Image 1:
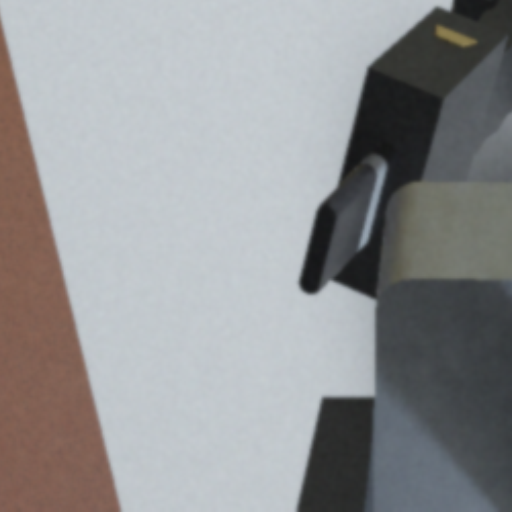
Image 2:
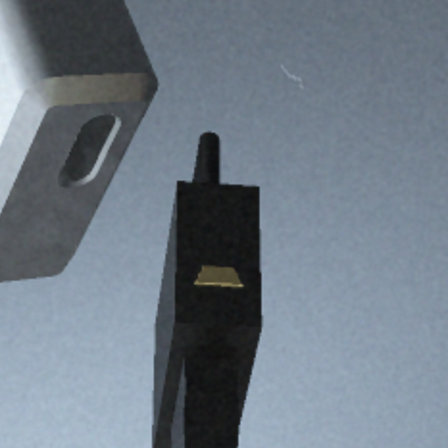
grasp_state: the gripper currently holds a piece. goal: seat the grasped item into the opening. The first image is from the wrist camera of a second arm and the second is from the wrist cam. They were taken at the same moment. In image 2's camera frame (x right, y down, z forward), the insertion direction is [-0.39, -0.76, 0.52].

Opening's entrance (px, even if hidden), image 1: (456, 275)
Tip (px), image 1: (317, 250)
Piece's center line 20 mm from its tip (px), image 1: (408, 157)
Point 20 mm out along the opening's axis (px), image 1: (460, 170)
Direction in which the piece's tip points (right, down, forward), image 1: [-0.29, 0.30, -0.91]
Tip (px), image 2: (205, 161)
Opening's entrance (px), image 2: (88, 151)
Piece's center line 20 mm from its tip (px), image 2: (204, 316)
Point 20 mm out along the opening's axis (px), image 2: (150, 313)
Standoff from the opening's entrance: 2.9 mm
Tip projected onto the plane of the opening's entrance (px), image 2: (196, 140)
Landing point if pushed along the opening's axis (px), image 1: (314, 267)
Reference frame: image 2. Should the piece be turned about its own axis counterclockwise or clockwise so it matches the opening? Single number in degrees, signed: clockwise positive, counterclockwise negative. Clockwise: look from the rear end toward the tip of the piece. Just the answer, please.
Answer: 13
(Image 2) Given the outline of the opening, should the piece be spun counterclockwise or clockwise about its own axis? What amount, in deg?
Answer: Clockwise, 13°
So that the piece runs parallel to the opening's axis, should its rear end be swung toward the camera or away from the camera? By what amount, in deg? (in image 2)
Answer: Away, 11°
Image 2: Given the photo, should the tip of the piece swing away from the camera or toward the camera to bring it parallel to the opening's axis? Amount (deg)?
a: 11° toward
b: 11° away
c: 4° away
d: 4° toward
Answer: a
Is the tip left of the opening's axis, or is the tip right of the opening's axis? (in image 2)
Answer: Right
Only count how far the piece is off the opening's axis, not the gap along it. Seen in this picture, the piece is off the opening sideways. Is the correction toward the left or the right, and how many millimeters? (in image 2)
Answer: Toward the left, 10.8 mm
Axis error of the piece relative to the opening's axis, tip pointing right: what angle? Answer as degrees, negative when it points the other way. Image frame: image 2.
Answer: 18
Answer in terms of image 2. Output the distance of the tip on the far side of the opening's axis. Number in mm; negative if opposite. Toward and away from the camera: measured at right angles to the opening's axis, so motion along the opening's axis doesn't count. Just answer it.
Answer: 5.8
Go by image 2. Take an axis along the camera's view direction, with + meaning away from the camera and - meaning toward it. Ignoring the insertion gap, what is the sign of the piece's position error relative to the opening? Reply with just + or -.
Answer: +
